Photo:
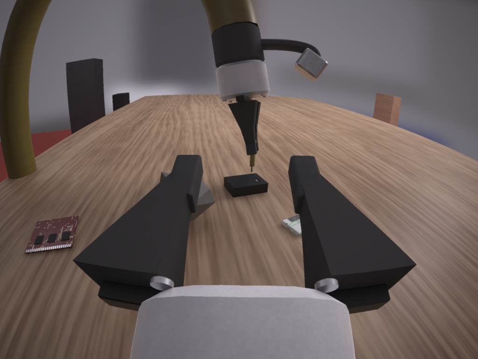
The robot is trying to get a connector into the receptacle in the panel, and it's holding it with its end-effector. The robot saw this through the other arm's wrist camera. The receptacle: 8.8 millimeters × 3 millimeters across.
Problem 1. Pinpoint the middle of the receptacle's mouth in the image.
(257, 179)
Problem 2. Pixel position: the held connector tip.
(251, 170)
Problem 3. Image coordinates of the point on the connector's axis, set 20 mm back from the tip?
(252, 155)
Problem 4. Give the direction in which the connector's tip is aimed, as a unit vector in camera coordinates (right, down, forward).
[-0.04, 0.91, 0.41]
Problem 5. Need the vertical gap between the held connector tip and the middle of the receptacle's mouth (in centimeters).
0.20 cm
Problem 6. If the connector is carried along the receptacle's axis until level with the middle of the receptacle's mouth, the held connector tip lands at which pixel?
(251, 172)
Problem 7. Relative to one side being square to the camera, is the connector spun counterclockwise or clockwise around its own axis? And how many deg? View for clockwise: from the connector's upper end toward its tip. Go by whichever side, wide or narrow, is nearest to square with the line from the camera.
Can't tell exactly from this view: somewhere between 44.0° clockwise and 24.0° counterclockwise. A closer look or another angle would help.
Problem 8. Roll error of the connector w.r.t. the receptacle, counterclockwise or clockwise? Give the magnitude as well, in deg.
Unclear from this view: probably between 47.0° clockwise and 21.0° counterclockwise. I'd look again from closer, or from another side.
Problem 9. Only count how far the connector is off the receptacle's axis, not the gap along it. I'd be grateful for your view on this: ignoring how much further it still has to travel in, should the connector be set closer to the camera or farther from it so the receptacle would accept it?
closer
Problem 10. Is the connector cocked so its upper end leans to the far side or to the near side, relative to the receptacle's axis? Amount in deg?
Can't tell exactly from this view: probably between 11.0° to the near side and 22.0° to the far side. A closer look or another angle would help.
